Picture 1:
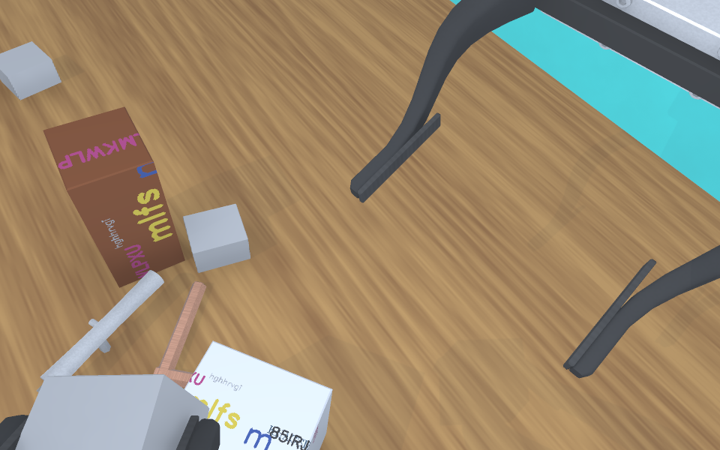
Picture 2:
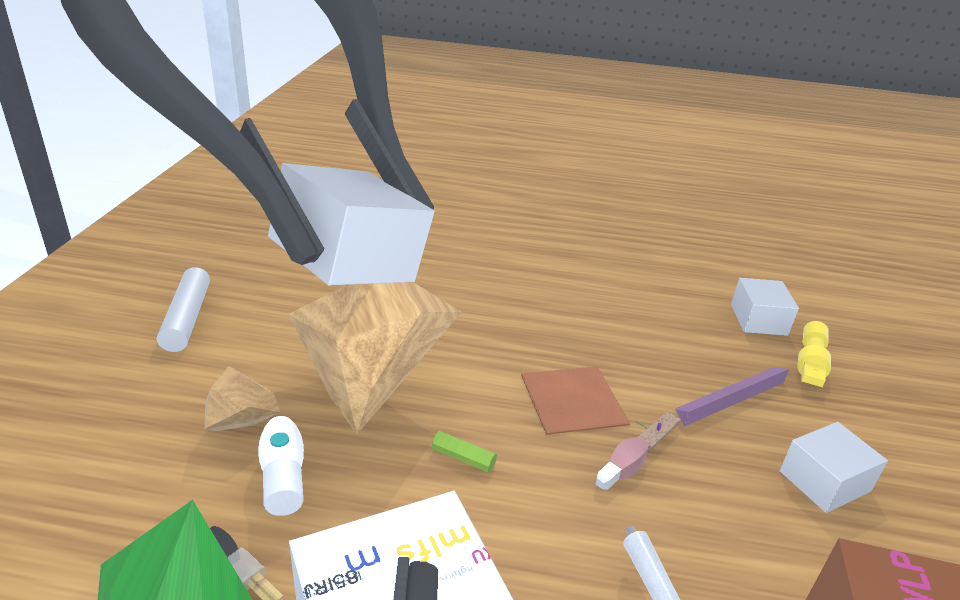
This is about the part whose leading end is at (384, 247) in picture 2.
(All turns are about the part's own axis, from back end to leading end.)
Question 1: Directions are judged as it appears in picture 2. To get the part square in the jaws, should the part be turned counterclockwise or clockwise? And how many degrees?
16.2 degrees counterclockwise
